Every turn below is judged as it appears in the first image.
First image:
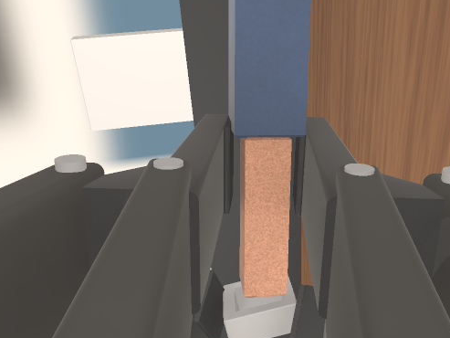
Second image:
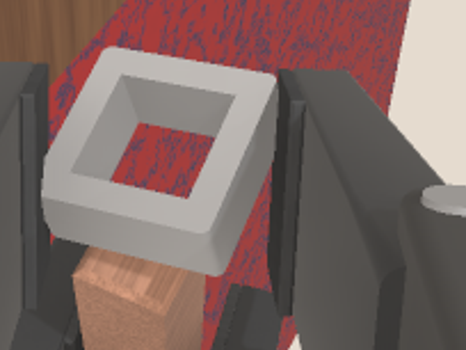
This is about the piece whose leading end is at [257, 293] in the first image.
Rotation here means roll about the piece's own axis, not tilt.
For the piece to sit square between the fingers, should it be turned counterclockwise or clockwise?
clockwise
